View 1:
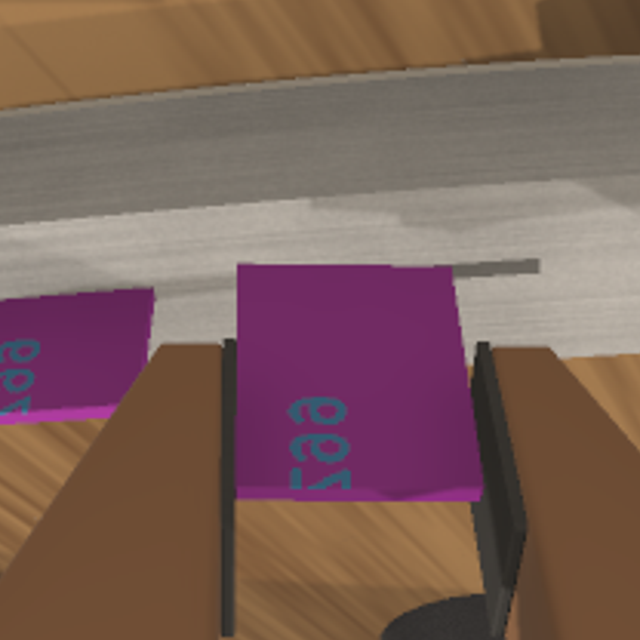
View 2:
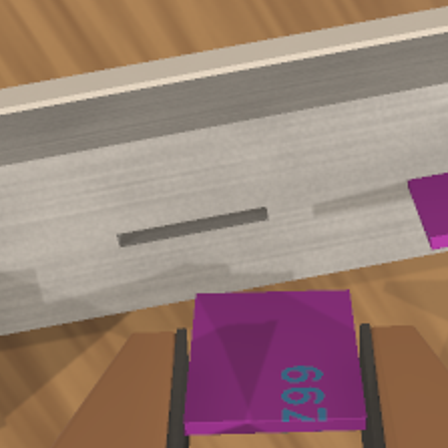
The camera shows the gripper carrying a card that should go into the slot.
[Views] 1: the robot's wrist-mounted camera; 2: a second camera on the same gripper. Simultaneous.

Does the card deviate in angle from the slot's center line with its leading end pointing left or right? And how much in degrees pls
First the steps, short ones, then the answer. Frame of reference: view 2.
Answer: Leading end at (272, 296)
30 mm back along its center line: (275, 417)
If it were straight, that would be at (285, 415)
The difference has a component of 10.5 px left
At about 7.53 px/mm, that's 10.5 / 7.53 = 1.4 mm
Its tail end leans asin(1.4 / 30) = 3° that way, so its leading end points right
Answer: 3° right
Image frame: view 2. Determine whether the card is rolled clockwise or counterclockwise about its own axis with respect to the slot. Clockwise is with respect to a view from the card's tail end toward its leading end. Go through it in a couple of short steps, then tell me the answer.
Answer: Across its leading end, its midline runs from (196, 298) to (349, 294)
Matched to the slot, that would run from (197, 308) to (348, 284)
So it's rolled about 9° clockwise
Answer: Clockwise
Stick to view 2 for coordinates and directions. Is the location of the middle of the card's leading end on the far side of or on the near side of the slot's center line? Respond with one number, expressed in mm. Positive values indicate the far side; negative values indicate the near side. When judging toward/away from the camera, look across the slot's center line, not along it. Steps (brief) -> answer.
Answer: View 2: leading end at (272, 296), slot at (192, 227)
View 1: leading end at (344, 270), slot at (440, 272)
Let g be the gap along the axis, d the offset away from view 2's camera, and s the offset to the right in view 2
s ≈ 12.1 mm
In view 2 it looks 10.8 mm out along the axis: 0.47 g + 0.88 d - 0.06 s = 10.8
In view 1 it looks -1.0 mm out along the axis: 0.68 g - 0.72 d - 0.11 s = -1.0
Solving: g = 9.2 mm, d = 8.2 mm
Answer: 8.2
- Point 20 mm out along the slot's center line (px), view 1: (449, 395)
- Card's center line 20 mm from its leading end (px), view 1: (353, 403)
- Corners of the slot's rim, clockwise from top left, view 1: (339, 272), (540, 258), (540, 273), (341, 286)
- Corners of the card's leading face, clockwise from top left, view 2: (195, 292), (349, 289), (349, 300), (196, 304)
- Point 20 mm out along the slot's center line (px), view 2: (191, 292)
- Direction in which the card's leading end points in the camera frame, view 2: [-0.04, -0.41, 0.91]
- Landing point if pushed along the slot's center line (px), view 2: (269, 267)
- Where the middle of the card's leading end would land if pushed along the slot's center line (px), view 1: (343, 217)
